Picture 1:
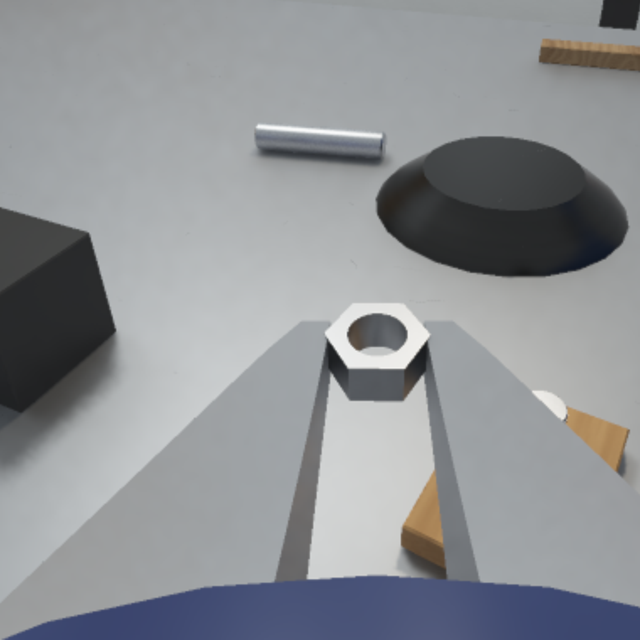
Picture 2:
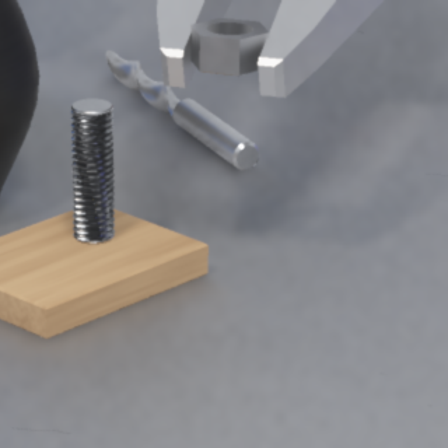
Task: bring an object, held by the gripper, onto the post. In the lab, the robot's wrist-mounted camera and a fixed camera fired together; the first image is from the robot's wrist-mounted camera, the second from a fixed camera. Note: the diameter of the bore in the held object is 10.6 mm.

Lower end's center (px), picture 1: (377, 367)
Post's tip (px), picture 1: (542, 407)
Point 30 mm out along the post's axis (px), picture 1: (566, 284)
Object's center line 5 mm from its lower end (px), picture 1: (377, 348)
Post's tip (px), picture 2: (92, 105)
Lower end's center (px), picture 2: (229, 65)
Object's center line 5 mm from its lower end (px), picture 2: (229, 43)
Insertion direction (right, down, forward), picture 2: [0.00, 0.90, 0.43]
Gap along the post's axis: 0.012 m
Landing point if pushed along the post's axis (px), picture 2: (228, 116)
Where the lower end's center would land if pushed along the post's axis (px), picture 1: (377, 414)

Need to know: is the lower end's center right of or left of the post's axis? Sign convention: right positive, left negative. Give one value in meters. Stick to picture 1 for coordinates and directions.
-0.031

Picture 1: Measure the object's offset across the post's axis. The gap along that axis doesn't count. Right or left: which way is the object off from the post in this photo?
It's off to the left.

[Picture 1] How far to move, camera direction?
7 mm away from the camera.

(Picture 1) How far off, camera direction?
7 mm too close to the camera.

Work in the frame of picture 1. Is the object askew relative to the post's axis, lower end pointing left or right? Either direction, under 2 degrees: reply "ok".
ok

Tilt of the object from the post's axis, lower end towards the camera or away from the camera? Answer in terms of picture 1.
Away
